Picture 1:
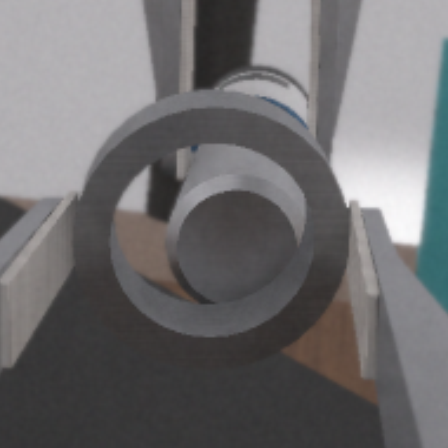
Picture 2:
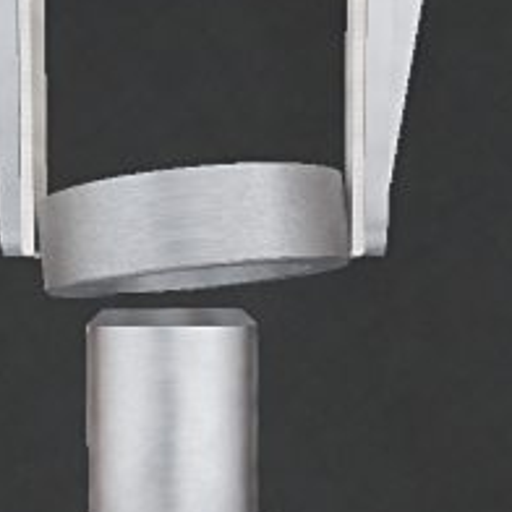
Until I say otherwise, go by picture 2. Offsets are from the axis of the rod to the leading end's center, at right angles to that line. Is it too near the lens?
Yes
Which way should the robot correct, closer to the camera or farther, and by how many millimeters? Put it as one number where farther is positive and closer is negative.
+6.5 mm
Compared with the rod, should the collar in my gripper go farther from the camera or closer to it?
It should go farther from the camera.
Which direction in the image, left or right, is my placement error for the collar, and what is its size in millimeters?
Right, 3.5 mm
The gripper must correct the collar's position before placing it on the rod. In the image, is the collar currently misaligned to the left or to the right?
To the right
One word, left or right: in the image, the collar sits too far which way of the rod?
right
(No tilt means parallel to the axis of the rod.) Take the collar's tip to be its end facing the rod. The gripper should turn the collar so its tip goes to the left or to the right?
So the tip goes to the left.
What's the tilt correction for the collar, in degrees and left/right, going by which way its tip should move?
6° left
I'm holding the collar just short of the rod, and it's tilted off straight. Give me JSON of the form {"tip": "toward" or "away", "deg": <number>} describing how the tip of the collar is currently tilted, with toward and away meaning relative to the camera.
{"tip": "toward", "deg": 4}
